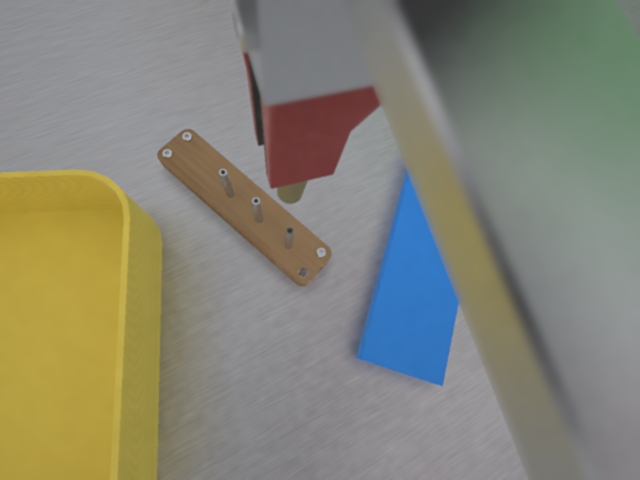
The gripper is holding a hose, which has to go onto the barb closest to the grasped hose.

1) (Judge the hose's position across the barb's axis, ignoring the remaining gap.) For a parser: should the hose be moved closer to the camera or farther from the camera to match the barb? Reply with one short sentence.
It should be moved closer to the camera.
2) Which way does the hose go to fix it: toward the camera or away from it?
Toward the camera, 7.2 mm.
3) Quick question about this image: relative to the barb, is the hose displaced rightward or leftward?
It's displaced leftward.
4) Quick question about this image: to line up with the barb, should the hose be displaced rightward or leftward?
It should be displaced rightward.
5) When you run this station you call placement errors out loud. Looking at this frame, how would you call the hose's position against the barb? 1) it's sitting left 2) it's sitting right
1
